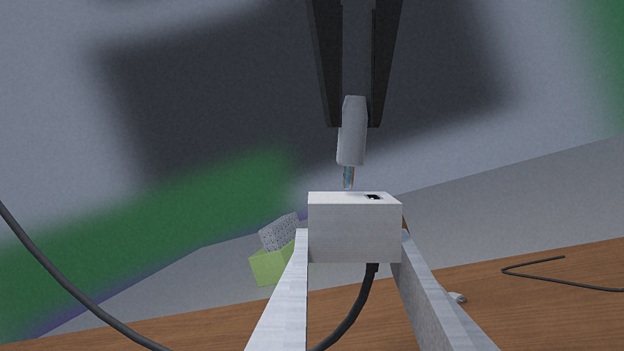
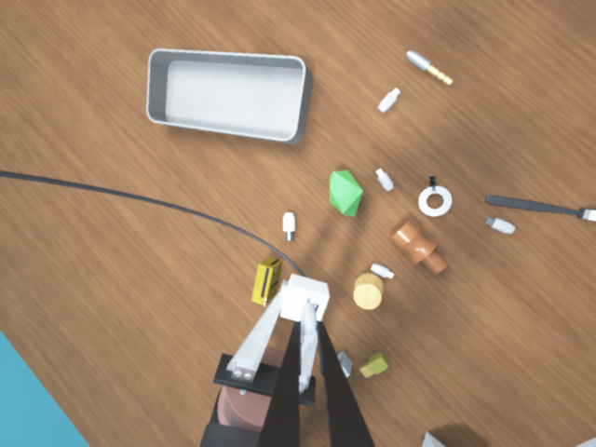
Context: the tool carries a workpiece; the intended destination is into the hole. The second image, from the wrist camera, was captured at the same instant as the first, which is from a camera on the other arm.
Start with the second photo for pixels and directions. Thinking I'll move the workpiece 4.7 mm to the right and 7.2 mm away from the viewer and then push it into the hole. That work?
No. Swing the workpiece's back end 2.4 degrees to the left and 4.9 degrees toward the viewer, pivoting on its tip. Then make that move, and guide it straight in.
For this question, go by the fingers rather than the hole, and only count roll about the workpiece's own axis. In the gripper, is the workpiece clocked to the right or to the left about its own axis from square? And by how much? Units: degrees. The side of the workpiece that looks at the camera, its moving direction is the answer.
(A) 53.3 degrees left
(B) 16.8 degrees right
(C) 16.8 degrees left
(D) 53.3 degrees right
B
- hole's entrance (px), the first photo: [373, 196]
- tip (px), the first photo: [347, 187]
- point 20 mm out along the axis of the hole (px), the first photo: [374, 127]
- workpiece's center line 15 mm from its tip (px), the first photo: [351, 137]
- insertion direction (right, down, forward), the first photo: [0.00, 1.00, 0.10]
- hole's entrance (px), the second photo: [314, 310]
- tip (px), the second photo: [306, 302]
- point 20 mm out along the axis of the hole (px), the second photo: [316, 331]
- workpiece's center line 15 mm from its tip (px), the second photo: [308, 319]
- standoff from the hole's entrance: 2.3 mm
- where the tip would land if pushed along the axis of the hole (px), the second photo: [306, 300]
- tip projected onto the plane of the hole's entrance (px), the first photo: [347, 194]
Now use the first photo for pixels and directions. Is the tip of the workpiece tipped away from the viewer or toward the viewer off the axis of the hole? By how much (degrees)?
3.1 degrees away
